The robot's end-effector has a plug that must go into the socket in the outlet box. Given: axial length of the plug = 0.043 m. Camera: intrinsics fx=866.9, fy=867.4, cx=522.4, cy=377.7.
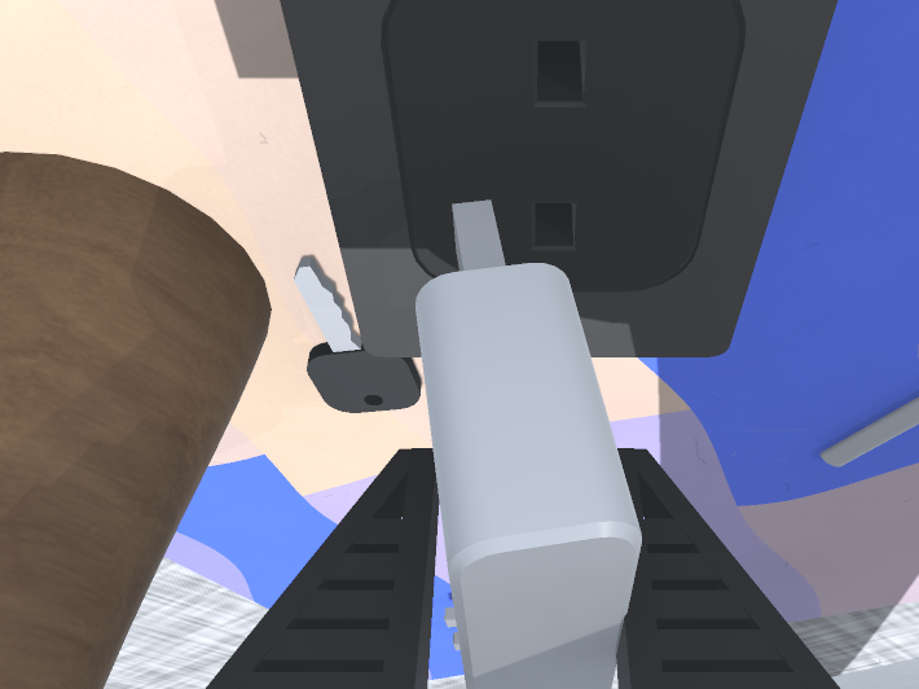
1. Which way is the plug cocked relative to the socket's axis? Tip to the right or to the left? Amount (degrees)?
Left, 10°
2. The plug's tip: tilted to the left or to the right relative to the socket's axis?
Left
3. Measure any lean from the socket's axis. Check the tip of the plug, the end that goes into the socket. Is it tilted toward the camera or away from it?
Away from it
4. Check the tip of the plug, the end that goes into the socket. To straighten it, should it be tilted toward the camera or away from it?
Toward the camera
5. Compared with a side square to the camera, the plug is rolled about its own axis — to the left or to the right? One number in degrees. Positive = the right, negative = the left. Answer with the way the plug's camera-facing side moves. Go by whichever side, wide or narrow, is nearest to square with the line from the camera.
5
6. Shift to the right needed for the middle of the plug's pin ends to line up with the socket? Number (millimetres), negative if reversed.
9.2
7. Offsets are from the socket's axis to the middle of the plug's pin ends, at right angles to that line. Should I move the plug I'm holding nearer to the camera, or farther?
I should move it nearer.
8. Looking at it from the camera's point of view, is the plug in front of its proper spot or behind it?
behind
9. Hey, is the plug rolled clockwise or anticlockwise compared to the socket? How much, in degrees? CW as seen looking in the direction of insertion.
0°
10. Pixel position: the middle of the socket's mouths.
[558, 158]
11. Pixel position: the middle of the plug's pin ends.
[477, 296]
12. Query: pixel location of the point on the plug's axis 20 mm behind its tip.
[503, 436]
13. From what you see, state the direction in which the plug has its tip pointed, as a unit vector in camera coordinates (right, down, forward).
[-0.17, -0.76, 0.62]
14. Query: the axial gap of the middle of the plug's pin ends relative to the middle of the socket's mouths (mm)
13.0 mm
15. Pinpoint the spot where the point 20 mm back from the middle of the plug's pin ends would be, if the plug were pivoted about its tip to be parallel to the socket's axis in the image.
[471, 445]
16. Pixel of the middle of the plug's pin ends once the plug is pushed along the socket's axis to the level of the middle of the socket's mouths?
[480, 217]
